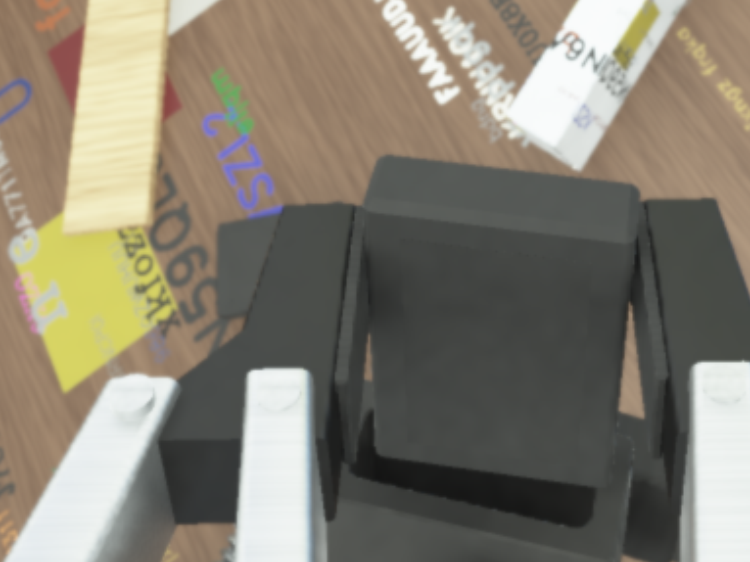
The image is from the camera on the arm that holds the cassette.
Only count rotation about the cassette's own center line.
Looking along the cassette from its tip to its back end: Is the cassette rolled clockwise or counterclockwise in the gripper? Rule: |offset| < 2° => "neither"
Counterclockwise

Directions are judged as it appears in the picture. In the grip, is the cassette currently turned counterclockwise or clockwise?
Clockwise

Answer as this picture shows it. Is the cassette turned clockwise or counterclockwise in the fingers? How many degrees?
9° clockwise
